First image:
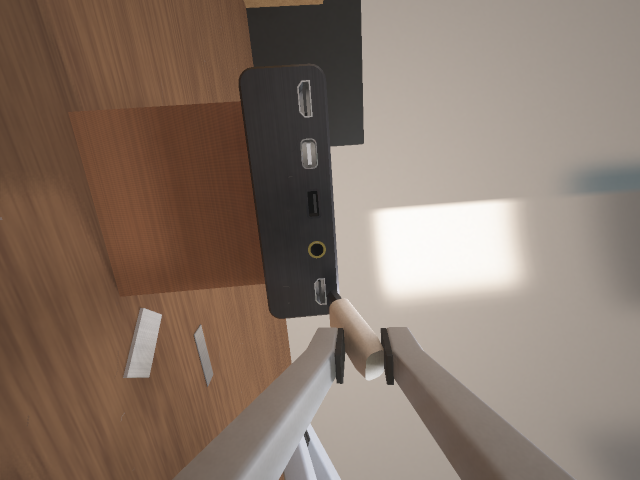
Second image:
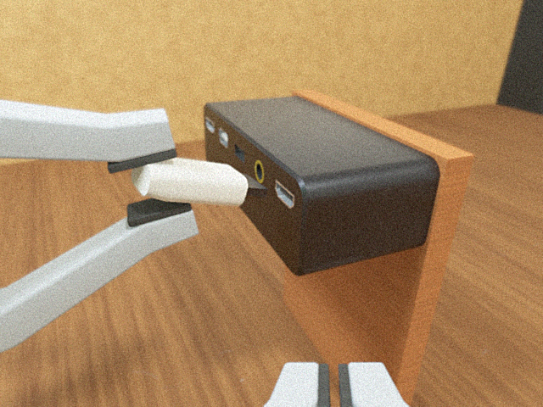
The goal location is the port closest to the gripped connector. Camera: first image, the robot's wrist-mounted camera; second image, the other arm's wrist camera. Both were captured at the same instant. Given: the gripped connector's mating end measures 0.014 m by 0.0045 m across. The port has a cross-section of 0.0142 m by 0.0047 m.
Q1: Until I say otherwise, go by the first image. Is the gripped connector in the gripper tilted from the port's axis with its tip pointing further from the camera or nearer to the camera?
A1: Nearer
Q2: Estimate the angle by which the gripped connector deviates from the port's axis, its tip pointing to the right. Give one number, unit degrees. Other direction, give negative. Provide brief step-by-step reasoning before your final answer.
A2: Tip at x=331, y=302
30 mm back along its center line: x=361, y=345
If it were straight, that would be at x=337, y=339
The difference has a component of 23.3 px to the right
At about 2.54 px/mm, that's 23.3 / 2.54 = 9.2 mm
Its rear end leans asin(9.2 / 30) = 18° that way, so its tip points to the left
Answer: -18
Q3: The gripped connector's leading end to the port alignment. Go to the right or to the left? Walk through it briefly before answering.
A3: Tip at x=331, y=302, port at x=320, y=291
Gap along the axis ≈ 11.3 mm
Pushed straight in, it lands at x=329, y=292
Its miss has a component of 8.9 px to the right
Scale that way ≈ 1.84 px/mm
Offset = 8.9 / 1.84 = 4.8 mm
Answer: Left
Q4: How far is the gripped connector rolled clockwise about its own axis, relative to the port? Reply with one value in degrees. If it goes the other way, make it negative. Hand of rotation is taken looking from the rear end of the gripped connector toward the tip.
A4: 0
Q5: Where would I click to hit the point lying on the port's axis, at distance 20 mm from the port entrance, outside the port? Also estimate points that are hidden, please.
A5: x=322, y=310
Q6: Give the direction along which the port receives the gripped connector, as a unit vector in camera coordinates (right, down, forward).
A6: [-0.05, -0.23, 0.97]
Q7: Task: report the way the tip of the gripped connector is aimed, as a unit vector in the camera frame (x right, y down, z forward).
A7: [-0.38, -0.37, 0.85]
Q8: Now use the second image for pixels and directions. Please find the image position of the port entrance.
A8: x=284, y=195
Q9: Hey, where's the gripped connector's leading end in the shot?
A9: x=255, y=187
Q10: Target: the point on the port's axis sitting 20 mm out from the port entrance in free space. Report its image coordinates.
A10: x=230, y=203
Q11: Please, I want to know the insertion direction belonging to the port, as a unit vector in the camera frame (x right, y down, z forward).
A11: [0.92, -0.17, 0.36]
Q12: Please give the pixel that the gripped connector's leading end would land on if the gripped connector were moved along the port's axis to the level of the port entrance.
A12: x=285, y=183
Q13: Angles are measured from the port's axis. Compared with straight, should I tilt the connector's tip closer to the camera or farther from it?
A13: Closer to the camera.
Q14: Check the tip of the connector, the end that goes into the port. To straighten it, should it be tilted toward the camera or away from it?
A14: Toward the camera
